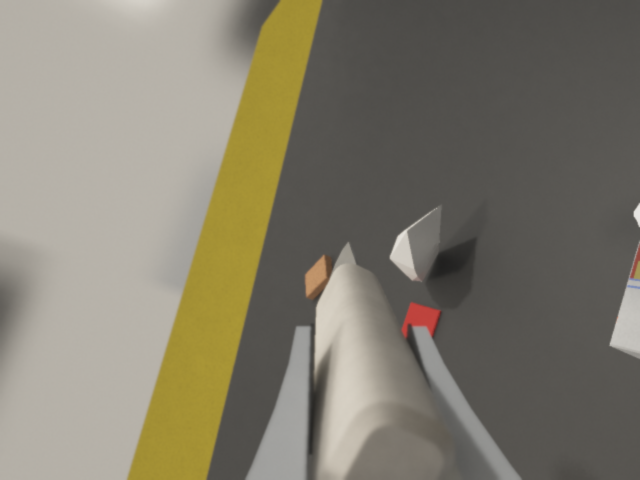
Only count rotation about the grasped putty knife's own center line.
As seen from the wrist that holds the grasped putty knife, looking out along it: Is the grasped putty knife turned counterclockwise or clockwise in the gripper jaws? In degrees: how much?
Clockwise, 26°
